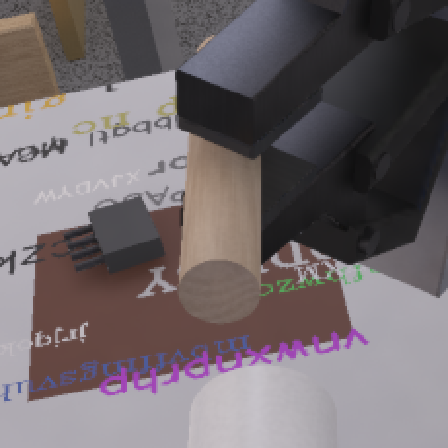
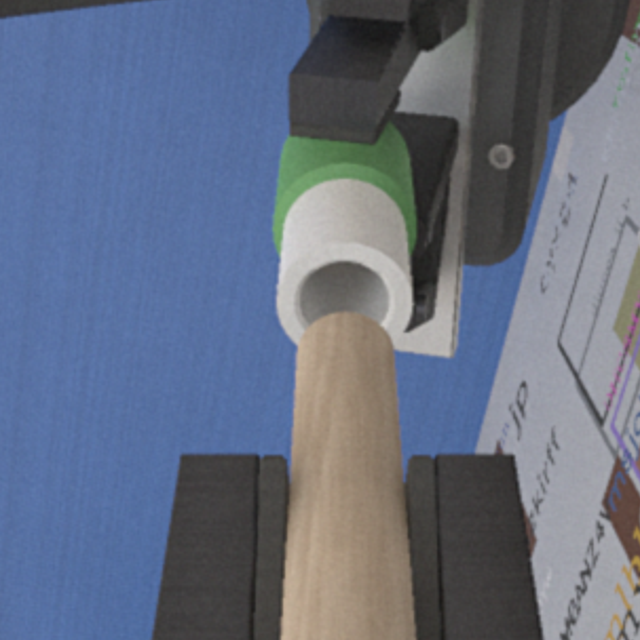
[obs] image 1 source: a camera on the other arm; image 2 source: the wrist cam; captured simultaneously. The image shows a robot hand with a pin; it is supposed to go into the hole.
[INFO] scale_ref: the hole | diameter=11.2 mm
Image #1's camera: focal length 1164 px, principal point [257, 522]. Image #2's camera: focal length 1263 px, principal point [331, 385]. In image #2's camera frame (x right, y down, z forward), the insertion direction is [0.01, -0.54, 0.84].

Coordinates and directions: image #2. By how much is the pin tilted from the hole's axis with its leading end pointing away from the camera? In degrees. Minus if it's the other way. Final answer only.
1
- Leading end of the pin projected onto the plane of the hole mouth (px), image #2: [345, 262]
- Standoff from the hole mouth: 22 mm
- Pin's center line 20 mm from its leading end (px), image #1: [222, 196]
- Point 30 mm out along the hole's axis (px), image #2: [344, 443]
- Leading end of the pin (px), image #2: [345, 354]
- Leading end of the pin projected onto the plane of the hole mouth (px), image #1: [213, 418]

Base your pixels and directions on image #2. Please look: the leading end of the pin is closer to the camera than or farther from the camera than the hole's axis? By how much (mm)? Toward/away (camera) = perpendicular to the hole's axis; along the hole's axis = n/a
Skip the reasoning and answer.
6 mm closer
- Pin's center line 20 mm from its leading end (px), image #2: [346, 463]
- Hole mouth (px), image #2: [344, 303]
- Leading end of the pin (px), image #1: [219, 292]
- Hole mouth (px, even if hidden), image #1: [263, 418]
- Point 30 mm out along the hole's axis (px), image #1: [265, 250]
